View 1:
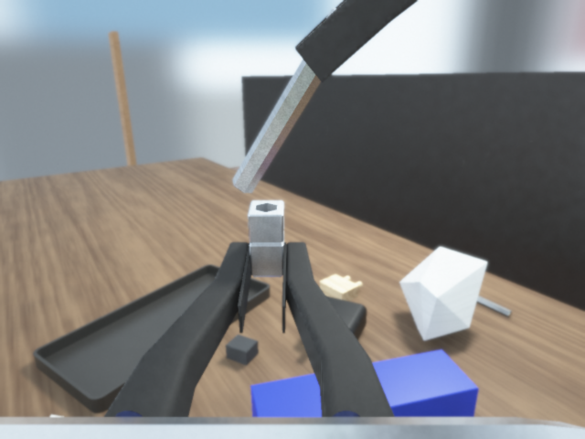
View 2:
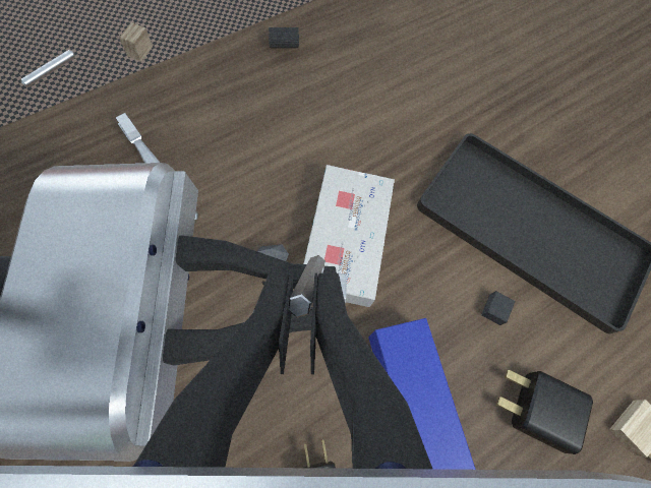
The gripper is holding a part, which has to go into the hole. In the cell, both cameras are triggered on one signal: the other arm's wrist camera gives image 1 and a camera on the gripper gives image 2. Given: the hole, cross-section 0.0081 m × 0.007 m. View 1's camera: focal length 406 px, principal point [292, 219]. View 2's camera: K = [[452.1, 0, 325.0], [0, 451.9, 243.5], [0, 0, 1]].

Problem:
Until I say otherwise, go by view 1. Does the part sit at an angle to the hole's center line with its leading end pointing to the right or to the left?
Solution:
left
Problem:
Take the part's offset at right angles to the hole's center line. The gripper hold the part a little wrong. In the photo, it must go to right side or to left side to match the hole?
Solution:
Right side
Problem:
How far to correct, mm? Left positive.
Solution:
-8 mm
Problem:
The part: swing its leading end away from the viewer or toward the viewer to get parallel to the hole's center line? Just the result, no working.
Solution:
toward
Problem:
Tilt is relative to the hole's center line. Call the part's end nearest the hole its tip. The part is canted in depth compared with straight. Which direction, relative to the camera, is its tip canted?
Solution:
Away from the camera
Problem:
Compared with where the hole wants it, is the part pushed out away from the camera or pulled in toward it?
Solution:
Pulled in
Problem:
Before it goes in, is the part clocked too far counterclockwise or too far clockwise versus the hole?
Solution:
counterclockwise
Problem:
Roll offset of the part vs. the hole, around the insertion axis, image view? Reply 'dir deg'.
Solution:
ccw 18
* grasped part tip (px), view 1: [241, 187]
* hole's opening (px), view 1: [266, 207]
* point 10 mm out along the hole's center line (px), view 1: [265, 178]
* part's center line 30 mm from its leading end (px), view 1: [292, 102]
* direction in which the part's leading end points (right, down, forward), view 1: [-0.52, 0.75, 0.41]
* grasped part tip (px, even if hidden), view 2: [317, 263]
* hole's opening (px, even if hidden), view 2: [331, 286]
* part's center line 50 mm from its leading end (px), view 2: [301, 300]
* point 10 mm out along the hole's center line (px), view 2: [331, 279]
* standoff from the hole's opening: 9 mm
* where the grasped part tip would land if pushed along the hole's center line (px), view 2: [317, 270]
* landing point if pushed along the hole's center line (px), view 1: [243, 214]
